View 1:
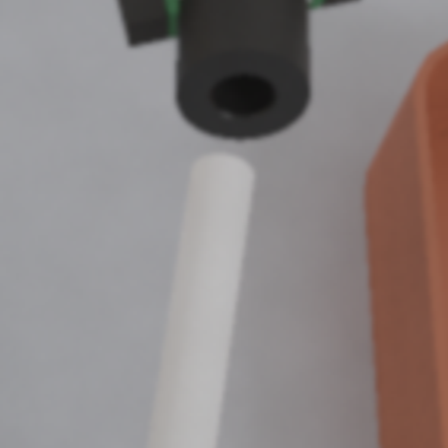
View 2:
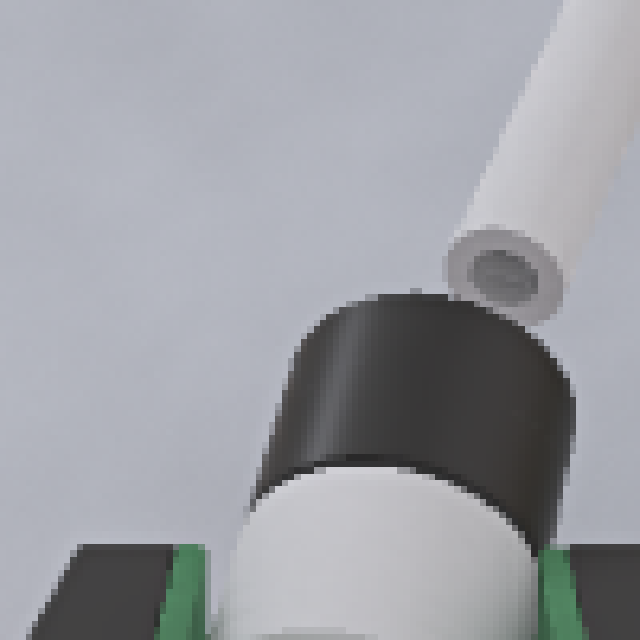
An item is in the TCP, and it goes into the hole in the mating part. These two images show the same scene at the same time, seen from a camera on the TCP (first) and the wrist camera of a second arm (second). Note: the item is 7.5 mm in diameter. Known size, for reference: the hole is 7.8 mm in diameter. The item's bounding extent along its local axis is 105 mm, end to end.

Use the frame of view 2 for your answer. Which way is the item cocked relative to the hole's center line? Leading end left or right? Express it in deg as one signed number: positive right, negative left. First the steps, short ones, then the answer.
Leading end at (504, 278)
20 mm back along its center line: (590, 85)
If it were straight, that would be at (552, 75)
The difference has a component of 39.5 px right
At about 15.51 px/mm, that's 39.5 / 15.51 = 2.5 mm
Its back end leans asin(2.5 / 20) = 7° that way, so its leading end points left
Final answer: -7
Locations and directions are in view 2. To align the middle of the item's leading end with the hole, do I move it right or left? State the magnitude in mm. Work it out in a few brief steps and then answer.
Leading end at (504, 278), hole at (432, 403)
Gap along the axis ≈ 11.2 mm
Pushed straight in, it lands at (474, 406)
Its miss has a component of 41.5 px right
Scale that way ≈ 17.45 px/mm
Offset = 41.5 / 17.45 = 2.4 mm
Final answer: 2.4 mm left
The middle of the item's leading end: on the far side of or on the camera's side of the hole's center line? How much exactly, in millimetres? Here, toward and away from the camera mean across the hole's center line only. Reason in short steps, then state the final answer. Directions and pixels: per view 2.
View 2: leading end at (504, 278), hole at (432, 403)
View 1: leading end at (222, 173), hole at (243, 97)
Let g be the gap along the axis, d the offset away from view 2's camera, and s the offset to the right in view 2
s ≈ 2.4 mm
In view 2 it looks 8.3 mm out along the axis: 0.7 g - 0.71 d + 0.01 s = 8.3
In view 1 it looks 8.6 mm out along the axis: 0.78 g + 0.62 d + 0.11 s = 8.6
Solving: g = 11.2 mm, d = -0.6 mm
Final answer: 0.6 mm to the camera's side
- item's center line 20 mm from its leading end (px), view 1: (200, 320)
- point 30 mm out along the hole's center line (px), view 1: (243, 310)
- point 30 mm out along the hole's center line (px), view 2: (511, 85)
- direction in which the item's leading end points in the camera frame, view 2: [-0.32, 0.70, -0.63]
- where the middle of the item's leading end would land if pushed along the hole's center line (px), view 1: (223, 97)
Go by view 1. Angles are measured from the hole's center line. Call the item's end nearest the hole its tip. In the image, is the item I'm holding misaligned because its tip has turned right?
Yes
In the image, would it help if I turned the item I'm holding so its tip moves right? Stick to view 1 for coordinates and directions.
No
